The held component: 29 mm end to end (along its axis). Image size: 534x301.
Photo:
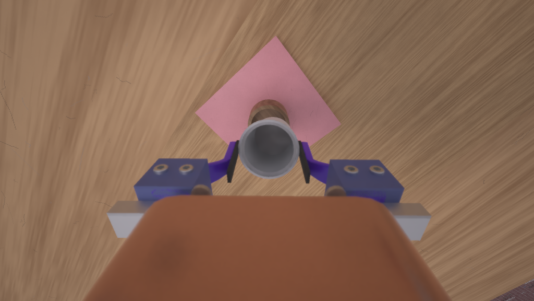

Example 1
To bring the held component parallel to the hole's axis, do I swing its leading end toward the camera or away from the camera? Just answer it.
Toward
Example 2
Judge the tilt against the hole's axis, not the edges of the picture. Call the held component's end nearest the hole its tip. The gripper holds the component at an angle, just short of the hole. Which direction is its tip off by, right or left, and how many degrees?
Right, 5 degrees
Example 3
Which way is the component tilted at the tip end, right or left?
Right
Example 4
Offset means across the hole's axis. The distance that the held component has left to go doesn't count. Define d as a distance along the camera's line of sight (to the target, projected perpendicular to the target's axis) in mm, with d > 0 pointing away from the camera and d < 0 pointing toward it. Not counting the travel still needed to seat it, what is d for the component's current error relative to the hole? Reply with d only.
-5
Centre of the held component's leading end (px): [272, 136]
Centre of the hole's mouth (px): [268, 125]
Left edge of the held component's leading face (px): [253, 136]
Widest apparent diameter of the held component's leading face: 39 px
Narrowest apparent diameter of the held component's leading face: 38 px
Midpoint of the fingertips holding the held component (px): [268, 144]
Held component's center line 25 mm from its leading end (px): [269, 148]
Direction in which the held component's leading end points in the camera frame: [0.10, -0.27, 0.96]
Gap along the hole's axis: 31 mm
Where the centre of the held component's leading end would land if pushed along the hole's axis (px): [272, 119]
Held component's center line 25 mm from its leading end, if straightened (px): [273, 157]
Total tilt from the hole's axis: 13°
